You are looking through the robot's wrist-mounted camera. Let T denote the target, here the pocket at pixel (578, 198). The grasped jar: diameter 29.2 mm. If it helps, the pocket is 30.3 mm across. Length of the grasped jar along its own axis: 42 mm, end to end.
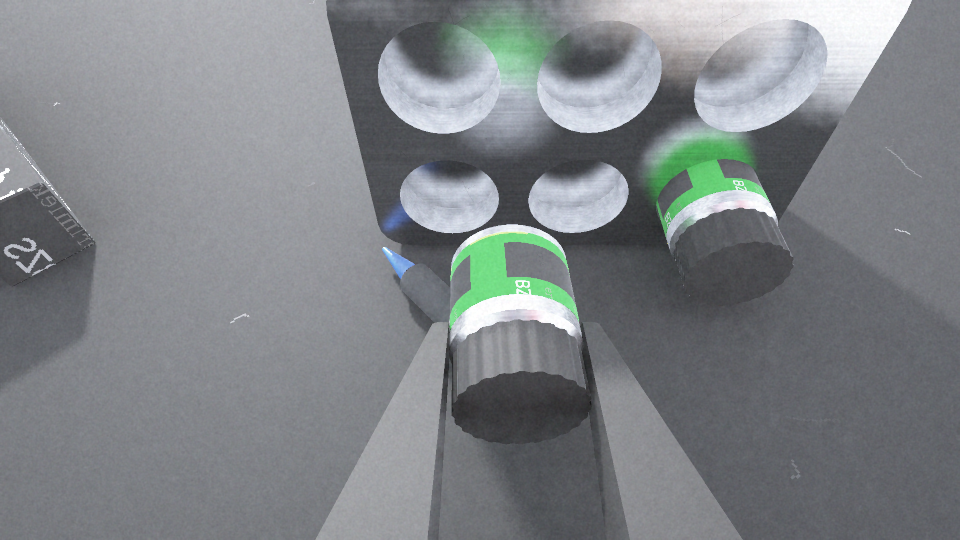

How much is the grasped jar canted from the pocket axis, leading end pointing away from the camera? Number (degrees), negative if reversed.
6

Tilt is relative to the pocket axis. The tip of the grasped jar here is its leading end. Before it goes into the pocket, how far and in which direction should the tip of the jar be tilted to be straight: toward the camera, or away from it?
6° toward the camera

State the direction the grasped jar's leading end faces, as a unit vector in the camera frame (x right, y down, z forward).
[-0.03, -0.70, 0.71]

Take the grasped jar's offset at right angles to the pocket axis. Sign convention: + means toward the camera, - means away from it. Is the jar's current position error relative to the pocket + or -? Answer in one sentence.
The error is +.

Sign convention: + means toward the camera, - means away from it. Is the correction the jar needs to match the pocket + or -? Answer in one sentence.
The correction is -.

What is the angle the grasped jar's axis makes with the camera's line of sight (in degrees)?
44

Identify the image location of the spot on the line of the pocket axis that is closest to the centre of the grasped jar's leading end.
[591, 282]

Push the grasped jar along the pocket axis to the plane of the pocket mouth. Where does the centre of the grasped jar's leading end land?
[505, 179]

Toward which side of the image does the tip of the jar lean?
Left

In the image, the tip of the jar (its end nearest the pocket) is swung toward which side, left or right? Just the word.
left

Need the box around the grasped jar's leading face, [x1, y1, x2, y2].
[459, 225, 557, 296]

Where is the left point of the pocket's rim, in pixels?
[528, 204]

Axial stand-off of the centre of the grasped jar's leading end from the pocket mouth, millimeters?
32 mm

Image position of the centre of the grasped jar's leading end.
[508, 263]

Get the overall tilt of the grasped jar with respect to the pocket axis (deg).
7
